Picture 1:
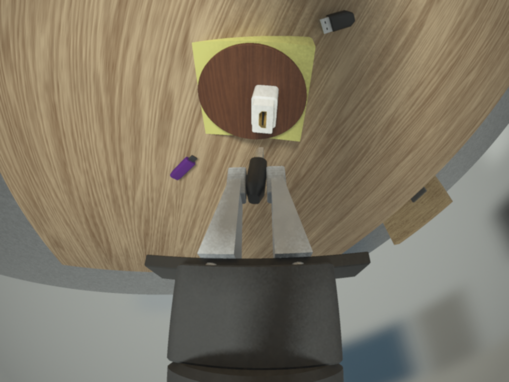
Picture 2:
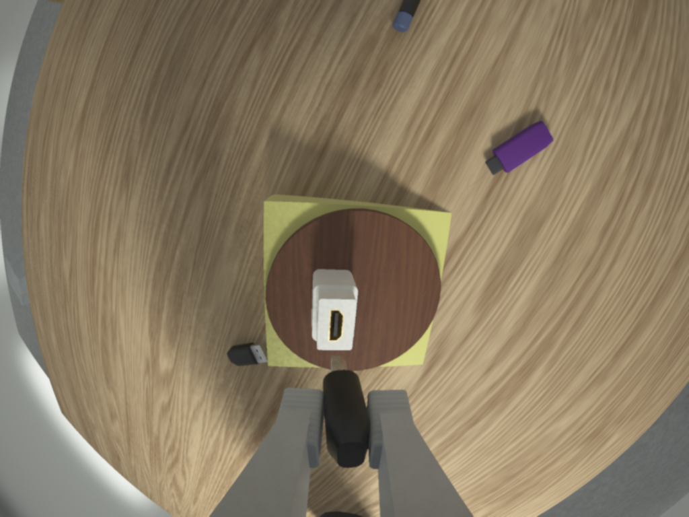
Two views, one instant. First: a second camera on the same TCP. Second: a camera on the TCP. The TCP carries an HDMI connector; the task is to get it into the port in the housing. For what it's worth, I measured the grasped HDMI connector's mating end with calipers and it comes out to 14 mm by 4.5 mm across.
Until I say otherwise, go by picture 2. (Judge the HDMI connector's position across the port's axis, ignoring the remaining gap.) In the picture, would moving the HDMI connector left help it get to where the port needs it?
No

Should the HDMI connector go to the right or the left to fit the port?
It should go to the right.

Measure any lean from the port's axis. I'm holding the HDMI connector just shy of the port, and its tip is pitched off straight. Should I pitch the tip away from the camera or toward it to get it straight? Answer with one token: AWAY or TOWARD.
TOWARD

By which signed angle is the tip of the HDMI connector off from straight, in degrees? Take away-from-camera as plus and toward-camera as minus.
+4°

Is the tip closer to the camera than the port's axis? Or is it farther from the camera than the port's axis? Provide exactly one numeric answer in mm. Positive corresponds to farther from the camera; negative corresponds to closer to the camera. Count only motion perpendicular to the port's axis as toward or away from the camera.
-3.2

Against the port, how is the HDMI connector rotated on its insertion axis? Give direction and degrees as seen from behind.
Anticlockwise 3°
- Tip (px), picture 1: (260, 154)
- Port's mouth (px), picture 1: (262, 119)
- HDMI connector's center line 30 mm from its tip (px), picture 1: (254, 194)
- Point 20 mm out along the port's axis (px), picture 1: (259, 136)
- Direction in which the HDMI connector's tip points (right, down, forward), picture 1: [0.12, -0.82, 0.55]
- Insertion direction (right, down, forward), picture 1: [0.13, -0.79, 0.61]
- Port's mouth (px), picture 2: (336, 325)
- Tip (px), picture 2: (338, 373)
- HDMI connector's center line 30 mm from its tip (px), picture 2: (349, 444)
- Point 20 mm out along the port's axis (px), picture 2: (340, 353)
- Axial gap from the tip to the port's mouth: 35.2 mm
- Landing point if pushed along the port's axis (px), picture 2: (330, 319)
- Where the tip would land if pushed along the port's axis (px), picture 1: (265, 123)
